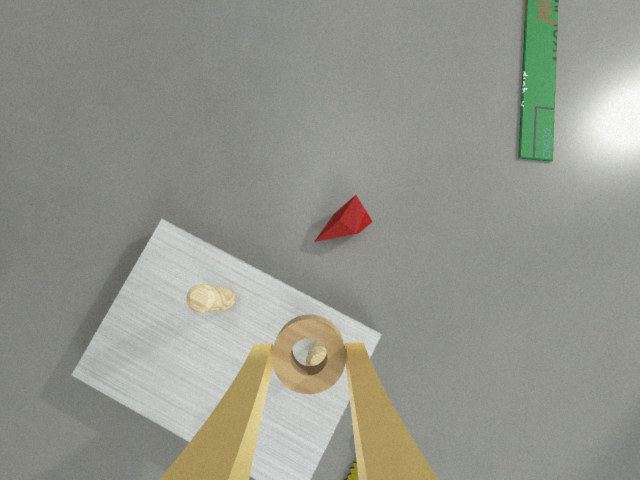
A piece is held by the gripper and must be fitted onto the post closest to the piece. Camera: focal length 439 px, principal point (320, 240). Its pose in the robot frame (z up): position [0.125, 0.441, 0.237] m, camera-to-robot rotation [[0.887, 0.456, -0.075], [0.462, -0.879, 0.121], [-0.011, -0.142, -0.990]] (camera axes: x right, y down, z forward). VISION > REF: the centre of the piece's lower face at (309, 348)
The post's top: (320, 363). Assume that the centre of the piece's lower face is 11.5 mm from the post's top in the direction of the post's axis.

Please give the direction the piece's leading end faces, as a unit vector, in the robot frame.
[-0.06, 0.11, -0.99]
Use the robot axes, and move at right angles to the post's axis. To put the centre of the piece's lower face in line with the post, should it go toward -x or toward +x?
+x
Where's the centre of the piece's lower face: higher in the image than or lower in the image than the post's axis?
Higher
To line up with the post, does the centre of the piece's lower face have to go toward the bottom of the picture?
Yes
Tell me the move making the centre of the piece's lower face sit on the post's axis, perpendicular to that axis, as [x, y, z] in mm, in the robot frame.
[6.3, -4.1, 0.0]
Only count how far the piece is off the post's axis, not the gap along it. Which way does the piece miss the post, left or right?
left
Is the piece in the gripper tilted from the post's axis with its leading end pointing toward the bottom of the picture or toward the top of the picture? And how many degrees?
8° up
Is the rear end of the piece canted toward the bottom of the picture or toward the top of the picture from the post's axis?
Down
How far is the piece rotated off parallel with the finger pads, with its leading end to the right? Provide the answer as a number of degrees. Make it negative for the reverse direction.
0
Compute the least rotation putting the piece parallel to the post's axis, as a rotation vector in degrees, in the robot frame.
[-7, -4, 0]
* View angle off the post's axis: 8°
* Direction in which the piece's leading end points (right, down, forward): [0.01, 0.01, 1.00]
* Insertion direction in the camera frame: [0.01, 0.14, 0.99]
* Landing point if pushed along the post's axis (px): (310, 345)
